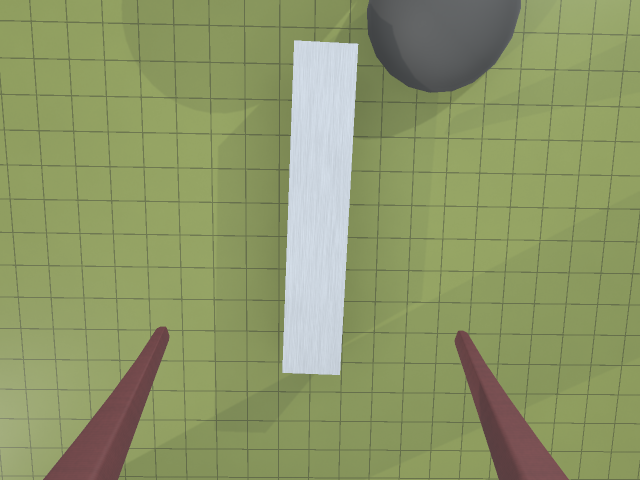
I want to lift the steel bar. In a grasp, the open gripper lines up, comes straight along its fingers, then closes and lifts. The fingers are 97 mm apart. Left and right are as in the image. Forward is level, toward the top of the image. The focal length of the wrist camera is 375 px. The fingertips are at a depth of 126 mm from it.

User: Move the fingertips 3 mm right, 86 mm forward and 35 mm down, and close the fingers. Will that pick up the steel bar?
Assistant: No.

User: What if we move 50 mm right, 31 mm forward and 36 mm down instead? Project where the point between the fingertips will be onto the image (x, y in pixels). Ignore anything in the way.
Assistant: (431, 232)

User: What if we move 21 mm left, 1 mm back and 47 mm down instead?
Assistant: (267, 298)
